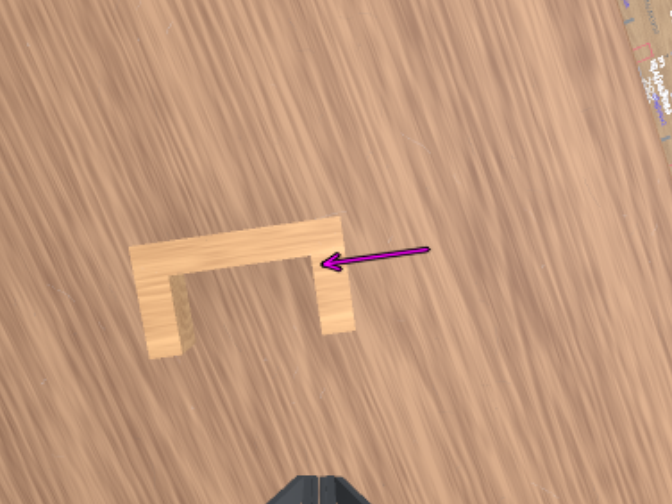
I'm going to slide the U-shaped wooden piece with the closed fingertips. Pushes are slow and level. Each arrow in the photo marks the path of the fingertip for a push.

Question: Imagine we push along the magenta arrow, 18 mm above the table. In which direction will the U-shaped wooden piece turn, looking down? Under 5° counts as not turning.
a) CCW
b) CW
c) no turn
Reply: c
